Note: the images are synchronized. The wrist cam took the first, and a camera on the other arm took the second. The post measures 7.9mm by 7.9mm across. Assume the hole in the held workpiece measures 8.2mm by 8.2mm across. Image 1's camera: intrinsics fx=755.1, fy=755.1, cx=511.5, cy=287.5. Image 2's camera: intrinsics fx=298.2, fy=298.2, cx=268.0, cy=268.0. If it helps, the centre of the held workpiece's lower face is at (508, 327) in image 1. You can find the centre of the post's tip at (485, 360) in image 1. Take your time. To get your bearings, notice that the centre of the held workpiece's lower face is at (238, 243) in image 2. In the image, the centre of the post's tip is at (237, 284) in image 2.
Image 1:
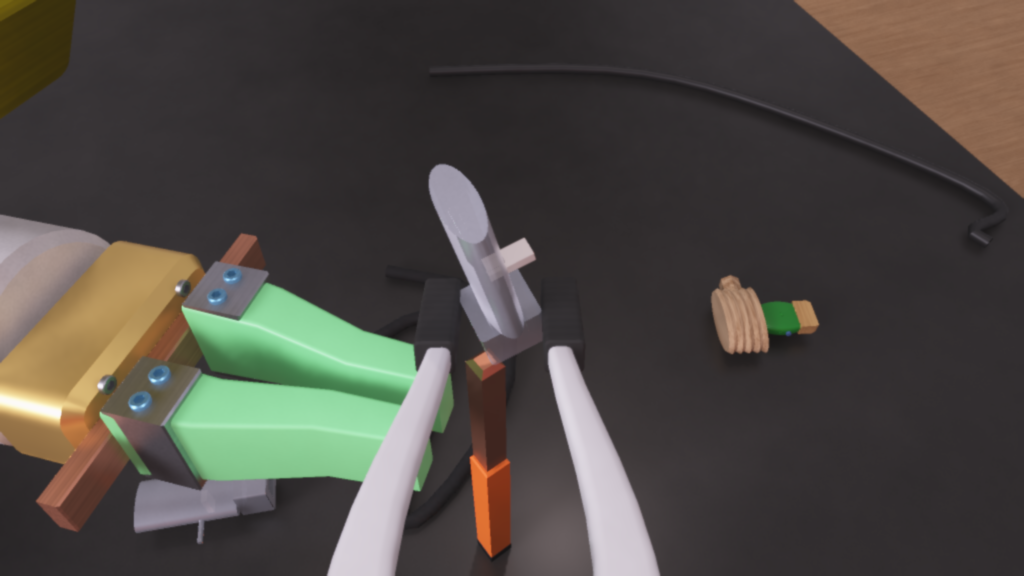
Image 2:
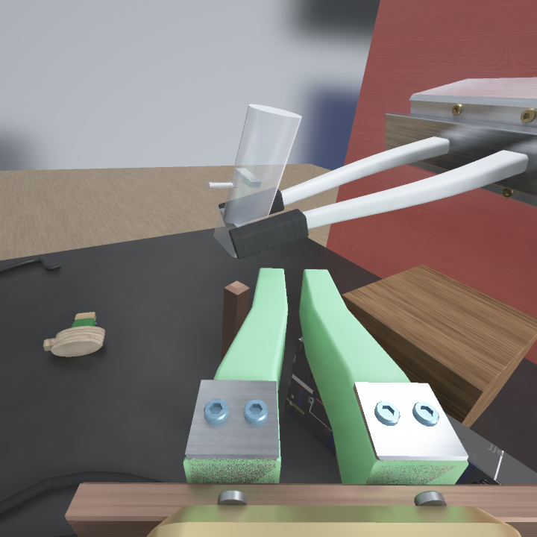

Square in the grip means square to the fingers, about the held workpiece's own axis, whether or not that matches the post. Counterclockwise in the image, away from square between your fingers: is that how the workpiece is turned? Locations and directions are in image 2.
Yes
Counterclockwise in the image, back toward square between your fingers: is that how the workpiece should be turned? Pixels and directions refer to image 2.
No
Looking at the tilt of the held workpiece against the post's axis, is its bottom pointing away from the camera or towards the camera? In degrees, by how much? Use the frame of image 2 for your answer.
away, 8.7°
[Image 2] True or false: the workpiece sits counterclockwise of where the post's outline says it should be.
False.
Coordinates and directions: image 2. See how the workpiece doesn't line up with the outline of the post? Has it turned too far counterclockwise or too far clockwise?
clockwise
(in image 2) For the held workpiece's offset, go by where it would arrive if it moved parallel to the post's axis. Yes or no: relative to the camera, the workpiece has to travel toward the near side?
Yes
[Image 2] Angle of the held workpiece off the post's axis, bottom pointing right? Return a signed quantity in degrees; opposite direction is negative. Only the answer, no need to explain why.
-10.5
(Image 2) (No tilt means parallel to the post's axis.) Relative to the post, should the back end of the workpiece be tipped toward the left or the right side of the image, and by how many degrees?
Toward the left side, 10.5 degrees
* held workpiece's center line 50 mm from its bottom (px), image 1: (461, 211)
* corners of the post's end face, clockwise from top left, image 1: (473, 359), (487, 350), (496, 362), (483, 370)
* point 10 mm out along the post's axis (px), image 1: (484, 339)
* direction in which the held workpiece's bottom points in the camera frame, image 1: [0.18, 0.51, 0.84]
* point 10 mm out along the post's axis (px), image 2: (238, 264)
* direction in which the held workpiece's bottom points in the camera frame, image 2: [-0.29, 0.76, 0.58]
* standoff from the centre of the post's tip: 16.5 mm
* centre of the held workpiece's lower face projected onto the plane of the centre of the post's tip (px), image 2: (236, 276)
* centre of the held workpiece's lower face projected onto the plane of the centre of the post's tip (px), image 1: (508, 363)
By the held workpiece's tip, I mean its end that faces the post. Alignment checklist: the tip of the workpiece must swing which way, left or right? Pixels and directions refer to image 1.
left
